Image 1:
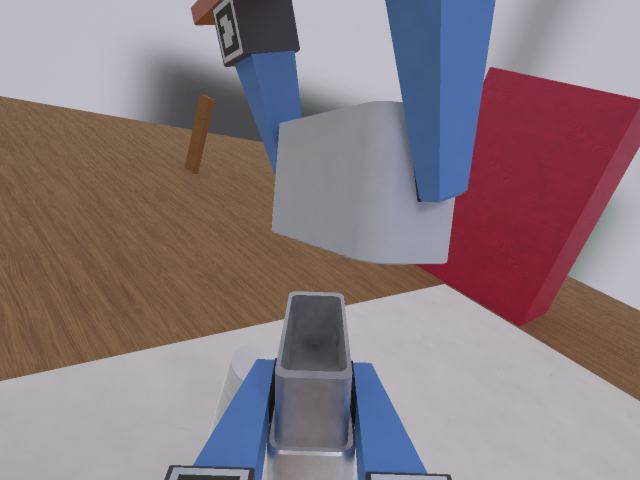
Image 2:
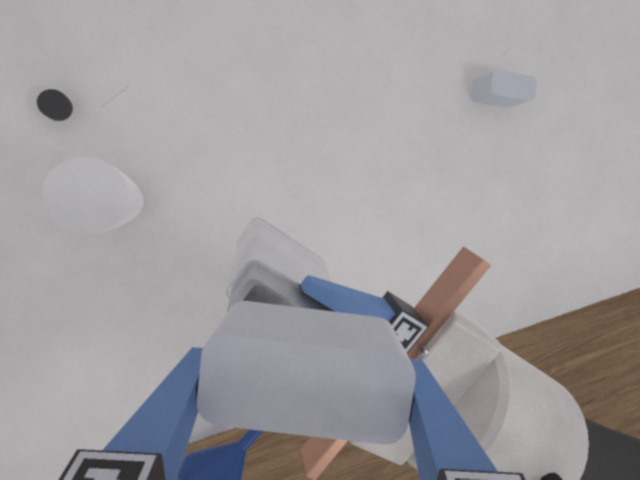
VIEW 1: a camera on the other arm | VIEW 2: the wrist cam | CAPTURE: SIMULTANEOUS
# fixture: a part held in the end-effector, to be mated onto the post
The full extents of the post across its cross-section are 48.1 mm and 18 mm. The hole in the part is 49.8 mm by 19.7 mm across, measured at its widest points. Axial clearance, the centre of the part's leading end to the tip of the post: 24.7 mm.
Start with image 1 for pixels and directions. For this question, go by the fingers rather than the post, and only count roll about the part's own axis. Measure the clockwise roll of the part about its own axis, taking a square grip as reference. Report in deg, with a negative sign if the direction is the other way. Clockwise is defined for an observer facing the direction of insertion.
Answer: 4
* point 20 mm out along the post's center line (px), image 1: [317, 259]
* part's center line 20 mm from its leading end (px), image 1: [354, 167]

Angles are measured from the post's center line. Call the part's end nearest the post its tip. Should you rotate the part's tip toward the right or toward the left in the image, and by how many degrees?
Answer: Toward the right, 3°

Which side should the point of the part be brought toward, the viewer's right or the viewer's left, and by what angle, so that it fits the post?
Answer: The viewer's right, 3°

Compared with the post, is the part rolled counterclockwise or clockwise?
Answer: counterclockwise

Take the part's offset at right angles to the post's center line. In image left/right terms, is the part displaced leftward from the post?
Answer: No

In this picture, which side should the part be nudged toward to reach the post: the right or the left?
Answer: It should be nudged toward the left.
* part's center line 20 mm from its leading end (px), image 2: [307, 371]
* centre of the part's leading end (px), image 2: [308, 344]
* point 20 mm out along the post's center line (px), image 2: [293, 354]
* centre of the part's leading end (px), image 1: [346, 244]
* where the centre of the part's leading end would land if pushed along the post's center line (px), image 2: [302, 312]
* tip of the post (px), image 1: [315, 326]
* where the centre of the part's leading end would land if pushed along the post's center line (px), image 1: [342, 328]
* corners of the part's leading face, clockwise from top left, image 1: [265, 229], [334, 232], [458, 264], [368, 264]
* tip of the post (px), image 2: [290, 326]

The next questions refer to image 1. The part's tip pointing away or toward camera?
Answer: toward

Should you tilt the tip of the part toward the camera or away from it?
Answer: away

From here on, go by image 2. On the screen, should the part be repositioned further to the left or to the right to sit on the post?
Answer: It should be repositioned further to the left.

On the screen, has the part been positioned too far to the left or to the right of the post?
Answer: It has been positioned too far to the right.
